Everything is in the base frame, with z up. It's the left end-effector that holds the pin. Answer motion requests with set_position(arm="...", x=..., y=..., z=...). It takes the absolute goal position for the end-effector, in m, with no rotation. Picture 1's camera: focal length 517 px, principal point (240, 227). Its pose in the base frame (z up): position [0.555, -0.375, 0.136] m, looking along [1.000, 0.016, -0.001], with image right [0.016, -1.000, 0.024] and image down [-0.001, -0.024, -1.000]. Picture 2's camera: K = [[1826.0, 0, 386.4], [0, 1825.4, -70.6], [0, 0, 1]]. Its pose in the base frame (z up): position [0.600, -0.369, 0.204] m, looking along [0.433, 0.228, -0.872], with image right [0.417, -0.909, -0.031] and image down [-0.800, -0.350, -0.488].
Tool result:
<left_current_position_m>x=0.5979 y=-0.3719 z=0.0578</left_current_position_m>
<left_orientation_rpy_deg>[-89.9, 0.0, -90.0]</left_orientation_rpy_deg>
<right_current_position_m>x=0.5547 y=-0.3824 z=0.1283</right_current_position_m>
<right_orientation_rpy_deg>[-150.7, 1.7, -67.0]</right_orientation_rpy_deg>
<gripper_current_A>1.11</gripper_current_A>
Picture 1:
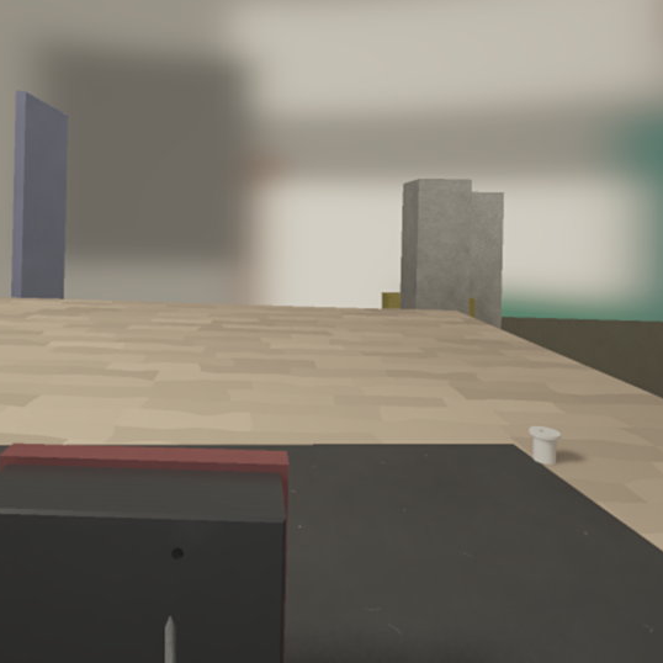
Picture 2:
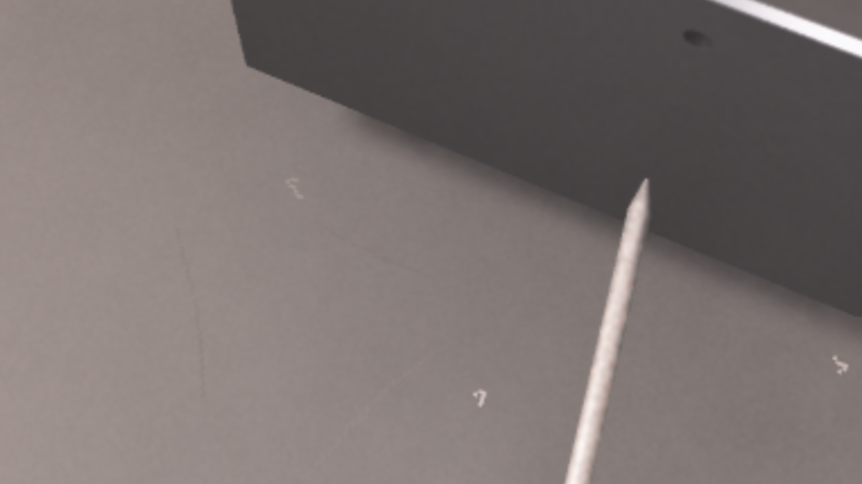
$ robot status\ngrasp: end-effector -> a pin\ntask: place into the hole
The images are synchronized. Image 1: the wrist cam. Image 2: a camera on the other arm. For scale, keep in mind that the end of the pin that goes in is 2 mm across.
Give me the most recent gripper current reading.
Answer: 1.11 A
